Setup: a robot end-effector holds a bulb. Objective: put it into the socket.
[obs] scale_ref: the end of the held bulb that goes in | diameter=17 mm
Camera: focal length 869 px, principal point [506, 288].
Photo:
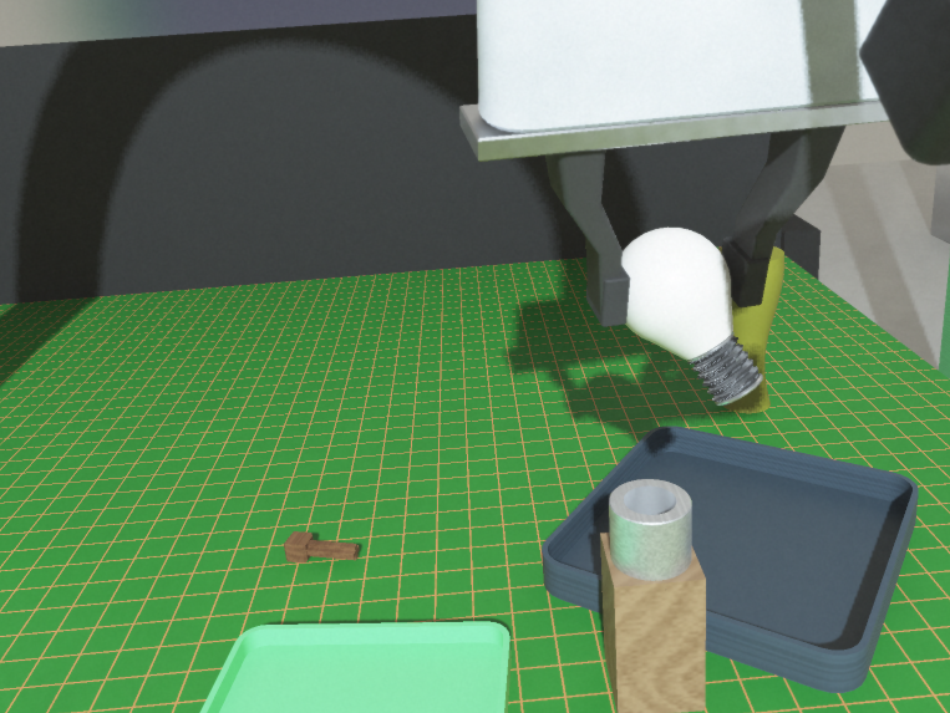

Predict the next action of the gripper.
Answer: Swing the bulb's tail end 33° right and 11° closer to the camera, pivoting on its lower end. Move the bulb 2.81 cm left and 1.49 cm farther from the camera. Then push it straight in.
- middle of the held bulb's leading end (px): [739, 391]
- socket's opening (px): [649, 500]
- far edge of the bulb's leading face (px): [740, 384]
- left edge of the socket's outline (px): [623, 498]
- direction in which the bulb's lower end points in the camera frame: [0.55, 0.84, -0.01]
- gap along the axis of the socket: 4.89 cm
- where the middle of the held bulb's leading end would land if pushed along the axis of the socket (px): [736, 530]
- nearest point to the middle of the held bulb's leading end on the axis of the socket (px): [648, 369]
